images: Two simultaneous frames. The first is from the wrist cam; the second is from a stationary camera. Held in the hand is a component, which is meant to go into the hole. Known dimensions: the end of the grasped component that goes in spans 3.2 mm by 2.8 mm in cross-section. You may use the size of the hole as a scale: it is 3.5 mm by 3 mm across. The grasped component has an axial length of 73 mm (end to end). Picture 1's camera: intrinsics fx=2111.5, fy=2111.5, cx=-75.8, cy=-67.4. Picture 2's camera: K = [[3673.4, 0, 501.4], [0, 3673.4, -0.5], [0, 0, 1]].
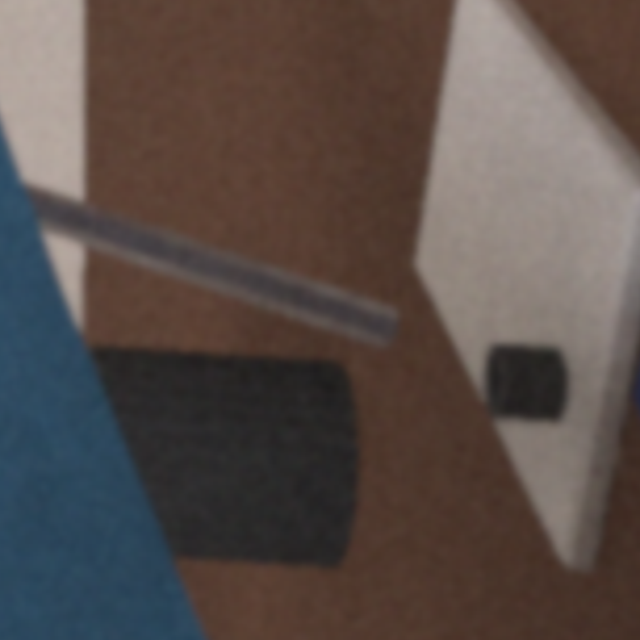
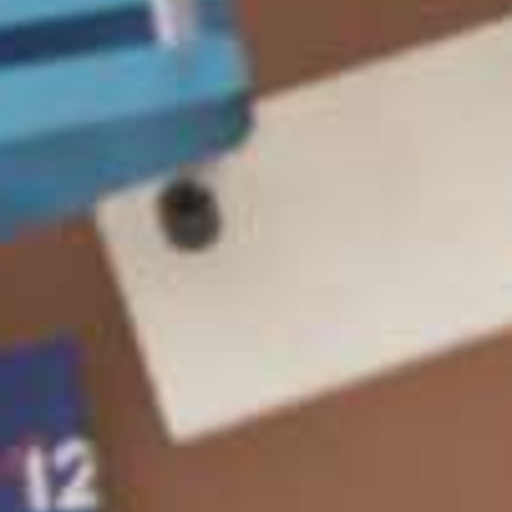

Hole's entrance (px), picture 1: (494, 380)
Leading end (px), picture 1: (391, 329)
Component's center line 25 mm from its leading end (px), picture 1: (97, 228)
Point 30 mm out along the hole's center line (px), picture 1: (112, 355)
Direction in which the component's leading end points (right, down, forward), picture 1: [0.94, 0.33, 0.11]
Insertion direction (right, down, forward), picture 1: [1.00, 0.07, 0.02]
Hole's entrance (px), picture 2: (185, 201)
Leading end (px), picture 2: (205, 173)
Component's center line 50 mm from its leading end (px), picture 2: (176, 9)
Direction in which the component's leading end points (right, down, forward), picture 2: [-0.03, 0.31, 0.95]
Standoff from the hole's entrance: 8.0 mm
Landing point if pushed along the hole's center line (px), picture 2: (217, 216)
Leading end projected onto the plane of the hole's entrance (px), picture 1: (492, 336)
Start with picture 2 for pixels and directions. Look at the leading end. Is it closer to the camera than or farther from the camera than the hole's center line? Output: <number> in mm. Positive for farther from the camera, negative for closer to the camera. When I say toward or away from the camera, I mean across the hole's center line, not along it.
-2.5
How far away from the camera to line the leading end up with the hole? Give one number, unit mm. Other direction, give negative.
2.5
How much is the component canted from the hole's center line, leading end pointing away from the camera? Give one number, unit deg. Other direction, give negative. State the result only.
16.3
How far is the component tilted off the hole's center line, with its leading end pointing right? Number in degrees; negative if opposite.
-1.1
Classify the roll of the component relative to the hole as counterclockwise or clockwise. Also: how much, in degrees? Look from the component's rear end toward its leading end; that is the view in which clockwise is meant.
Hard to tell from this view: probably between 34.0° clockwise and 1.0° counterclockwise. A closer look or another angle would help.
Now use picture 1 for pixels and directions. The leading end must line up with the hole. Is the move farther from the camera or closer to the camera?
Closer
